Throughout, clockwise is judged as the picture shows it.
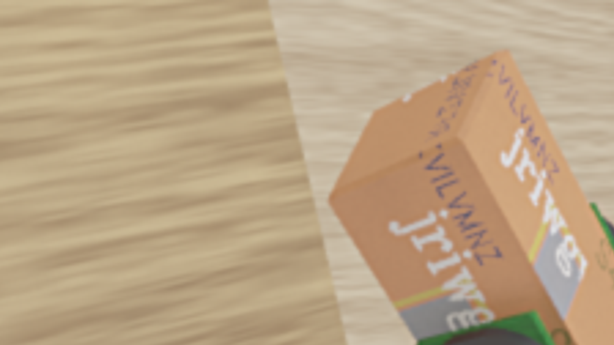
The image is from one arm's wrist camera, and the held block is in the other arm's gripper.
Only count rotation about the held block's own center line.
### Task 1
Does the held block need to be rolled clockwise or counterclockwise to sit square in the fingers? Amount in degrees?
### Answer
Clockwise, 5°

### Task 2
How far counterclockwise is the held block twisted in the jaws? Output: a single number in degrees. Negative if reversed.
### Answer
5
